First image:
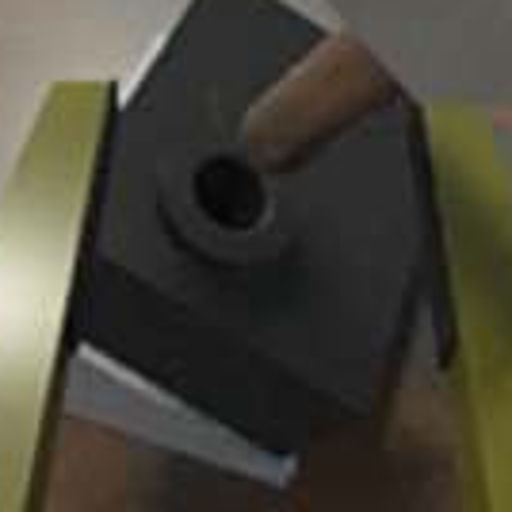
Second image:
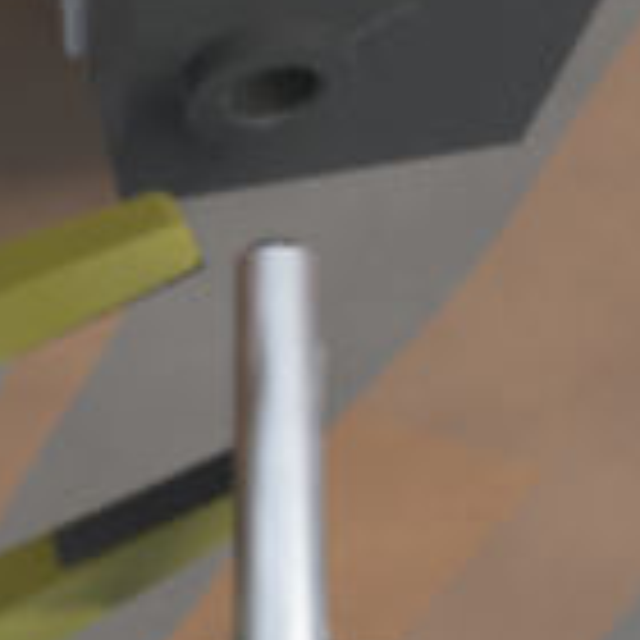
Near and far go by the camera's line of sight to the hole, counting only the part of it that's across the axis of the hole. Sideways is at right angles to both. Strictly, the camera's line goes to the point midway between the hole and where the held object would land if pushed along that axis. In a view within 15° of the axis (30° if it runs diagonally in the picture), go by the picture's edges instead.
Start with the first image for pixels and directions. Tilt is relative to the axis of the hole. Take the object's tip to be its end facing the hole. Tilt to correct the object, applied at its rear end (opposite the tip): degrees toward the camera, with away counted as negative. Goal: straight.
-13.1°
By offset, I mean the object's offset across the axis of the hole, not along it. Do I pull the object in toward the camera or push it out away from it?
Push it out away from the camera, 6 mm.
